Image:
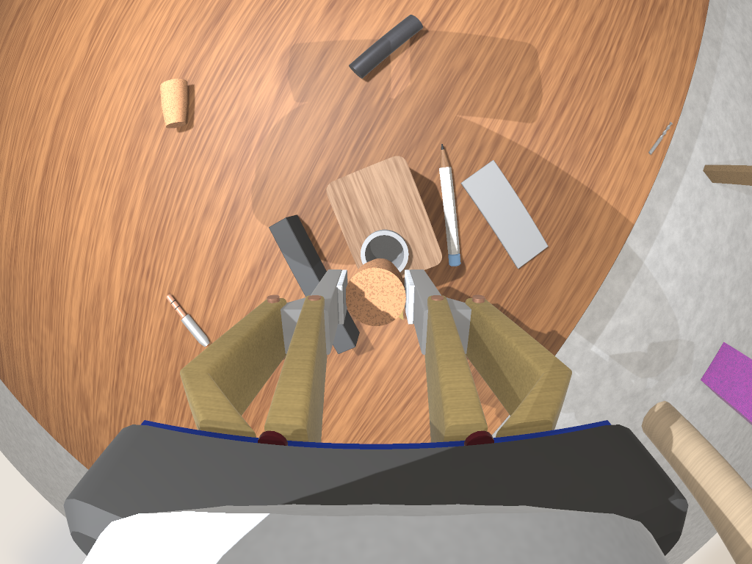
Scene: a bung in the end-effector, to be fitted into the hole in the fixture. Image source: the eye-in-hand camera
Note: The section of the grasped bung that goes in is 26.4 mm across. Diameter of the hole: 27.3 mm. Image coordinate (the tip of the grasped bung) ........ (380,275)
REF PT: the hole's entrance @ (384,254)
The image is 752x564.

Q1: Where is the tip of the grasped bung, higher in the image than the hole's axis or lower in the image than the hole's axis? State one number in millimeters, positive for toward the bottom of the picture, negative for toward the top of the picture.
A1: 4.1
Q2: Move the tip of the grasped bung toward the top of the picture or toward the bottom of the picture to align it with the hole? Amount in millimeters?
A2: 4.1 mm up
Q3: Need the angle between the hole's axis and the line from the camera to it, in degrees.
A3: 10.7
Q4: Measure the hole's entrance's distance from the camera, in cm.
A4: 24.1 cm
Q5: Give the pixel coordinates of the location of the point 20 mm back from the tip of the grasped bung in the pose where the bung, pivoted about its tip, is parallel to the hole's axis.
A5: (378,284)
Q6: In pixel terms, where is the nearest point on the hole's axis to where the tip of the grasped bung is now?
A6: (381,268)
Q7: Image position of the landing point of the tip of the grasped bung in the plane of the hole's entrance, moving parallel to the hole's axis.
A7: (384,260)
